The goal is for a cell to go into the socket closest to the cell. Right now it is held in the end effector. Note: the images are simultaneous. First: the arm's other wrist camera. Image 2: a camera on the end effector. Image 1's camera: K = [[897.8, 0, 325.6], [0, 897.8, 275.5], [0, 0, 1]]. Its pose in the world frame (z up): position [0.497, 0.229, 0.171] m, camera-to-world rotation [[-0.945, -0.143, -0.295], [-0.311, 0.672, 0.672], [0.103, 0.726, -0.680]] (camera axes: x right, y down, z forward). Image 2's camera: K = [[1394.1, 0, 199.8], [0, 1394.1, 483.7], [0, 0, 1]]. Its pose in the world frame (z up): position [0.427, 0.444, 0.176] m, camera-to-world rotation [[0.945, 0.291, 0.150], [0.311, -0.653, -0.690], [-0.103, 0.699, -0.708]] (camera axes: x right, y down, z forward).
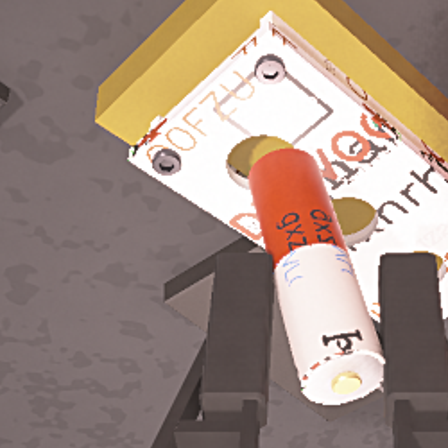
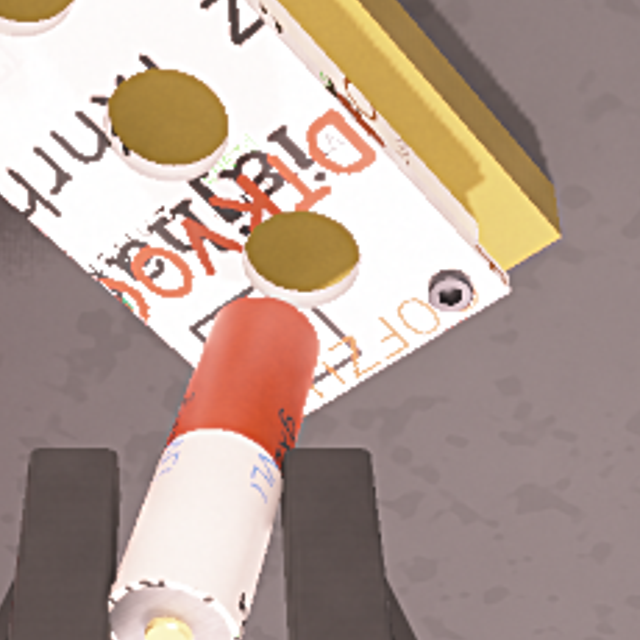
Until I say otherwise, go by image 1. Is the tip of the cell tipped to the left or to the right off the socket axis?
left
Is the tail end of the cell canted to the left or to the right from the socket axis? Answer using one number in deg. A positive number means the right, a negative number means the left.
+7
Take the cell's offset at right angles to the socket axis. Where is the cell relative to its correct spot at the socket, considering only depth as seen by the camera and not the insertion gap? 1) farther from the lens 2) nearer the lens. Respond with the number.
2
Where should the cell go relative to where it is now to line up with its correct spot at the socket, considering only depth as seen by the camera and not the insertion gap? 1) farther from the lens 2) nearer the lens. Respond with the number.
1
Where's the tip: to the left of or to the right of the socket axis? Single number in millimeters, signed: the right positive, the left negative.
+3.9
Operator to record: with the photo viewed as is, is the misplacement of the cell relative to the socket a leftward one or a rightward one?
Rightward
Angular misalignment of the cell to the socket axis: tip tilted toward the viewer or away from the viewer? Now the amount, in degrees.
toward, 2 degrees
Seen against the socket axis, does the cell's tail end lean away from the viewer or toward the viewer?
away
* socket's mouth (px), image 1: [263, 164]
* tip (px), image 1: [283, 175]
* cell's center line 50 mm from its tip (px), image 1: [345, 379]
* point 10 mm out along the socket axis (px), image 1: [265, 196]
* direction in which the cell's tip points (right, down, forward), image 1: [-0.23, -0.73, 0.65]
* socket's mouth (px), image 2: [301, 260]
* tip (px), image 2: [265, 340]
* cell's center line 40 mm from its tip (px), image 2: [193, 562]
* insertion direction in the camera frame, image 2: [0.10, -0.70, 0.71]
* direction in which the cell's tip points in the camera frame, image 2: [0.23, -0.67, 0.71]
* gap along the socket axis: 10.2 mm
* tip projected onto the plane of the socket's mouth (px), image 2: [271, 292]
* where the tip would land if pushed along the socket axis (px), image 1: [280, 142]
